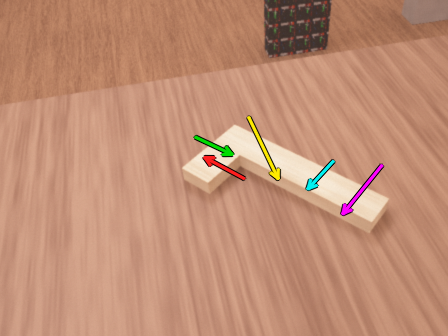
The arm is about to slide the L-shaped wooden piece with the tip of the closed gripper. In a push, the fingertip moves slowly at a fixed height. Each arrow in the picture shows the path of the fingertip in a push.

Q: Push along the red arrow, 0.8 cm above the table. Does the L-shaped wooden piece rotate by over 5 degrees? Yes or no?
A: Yes
